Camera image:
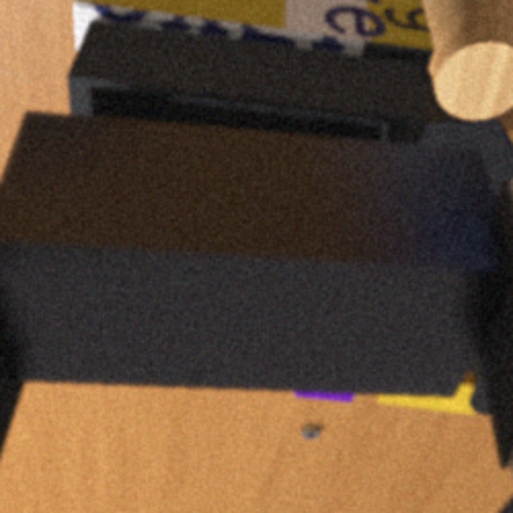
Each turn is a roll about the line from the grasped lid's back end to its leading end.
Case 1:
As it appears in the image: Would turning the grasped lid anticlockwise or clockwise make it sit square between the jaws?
anticlockwise
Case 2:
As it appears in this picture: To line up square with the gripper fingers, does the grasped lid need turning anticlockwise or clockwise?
anticlockwise
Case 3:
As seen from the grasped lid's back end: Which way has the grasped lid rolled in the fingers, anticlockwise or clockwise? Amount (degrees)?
clockwise, 9 degrees
